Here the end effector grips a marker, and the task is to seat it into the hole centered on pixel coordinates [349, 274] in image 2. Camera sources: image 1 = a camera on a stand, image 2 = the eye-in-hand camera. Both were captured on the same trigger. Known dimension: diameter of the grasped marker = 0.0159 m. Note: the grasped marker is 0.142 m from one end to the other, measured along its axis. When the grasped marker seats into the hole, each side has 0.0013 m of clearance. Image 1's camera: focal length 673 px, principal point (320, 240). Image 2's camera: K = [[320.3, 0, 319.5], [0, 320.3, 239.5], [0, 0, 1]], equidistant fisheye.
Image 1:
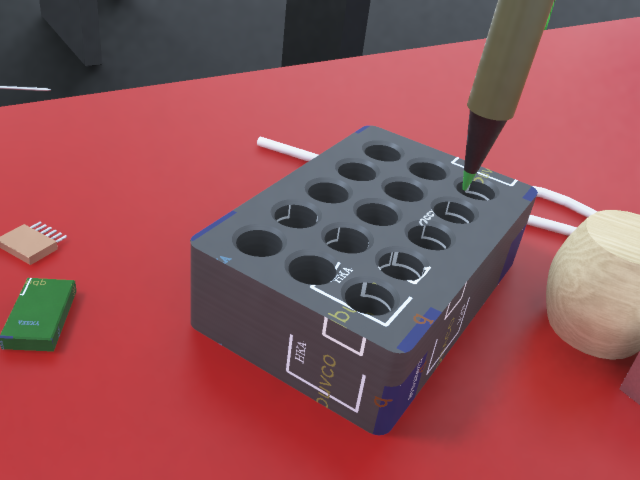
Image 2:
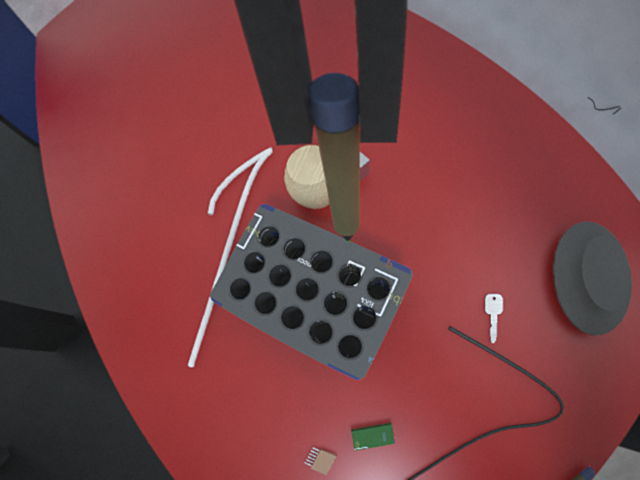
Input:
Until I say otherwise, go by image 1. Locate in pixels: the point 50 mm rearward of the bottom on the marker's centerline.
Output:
(507, 57)
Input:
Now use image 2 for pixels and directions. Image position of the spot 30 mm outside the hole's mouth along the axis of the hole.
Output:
(348, 265)
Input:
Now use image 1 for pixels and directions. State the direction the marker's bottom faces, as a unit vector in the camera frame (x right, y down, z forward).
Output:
[-0.15, 0.80, 0.59]
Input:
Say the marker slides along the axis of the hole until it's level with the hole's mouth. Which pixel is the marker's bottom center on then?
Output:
(442, 269)
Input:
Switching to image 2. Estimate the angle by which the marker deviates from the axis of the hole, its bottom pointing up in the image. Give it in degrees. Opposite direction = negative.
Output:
-2
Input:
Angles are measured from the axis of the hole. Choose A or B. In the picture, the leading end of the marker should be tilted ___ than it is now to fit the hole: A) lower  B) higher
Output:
B
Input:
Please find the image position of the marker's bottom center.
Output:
(348, 241)
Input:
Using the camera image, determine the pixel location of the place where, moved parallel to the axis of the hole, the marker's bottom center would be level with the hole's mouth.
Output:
(349, 255)
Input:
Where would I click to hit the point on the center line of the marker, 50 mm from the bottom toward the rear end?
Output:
(345, 211)
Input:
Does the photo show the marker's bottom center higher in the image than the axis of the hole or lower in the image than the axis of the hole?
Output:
higher
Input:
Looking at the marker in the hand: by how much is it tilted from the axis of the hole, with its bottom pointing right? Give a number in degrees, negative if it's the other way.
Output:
0
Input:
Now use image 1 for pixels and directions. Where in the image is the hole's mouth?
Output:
(402, 262)
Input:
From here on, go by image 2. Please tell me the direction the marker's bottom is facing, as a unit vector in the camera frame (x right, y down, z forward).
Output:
[0.11, 0.34, 0.93]
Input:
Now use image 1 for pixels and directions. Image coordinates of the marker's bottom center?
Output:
(464, 189)
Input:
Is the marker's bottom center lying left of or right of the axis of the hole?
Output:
right
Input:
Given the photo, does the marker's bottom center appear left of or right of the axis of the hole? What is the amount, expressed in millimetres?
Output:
right, 15.7 mm
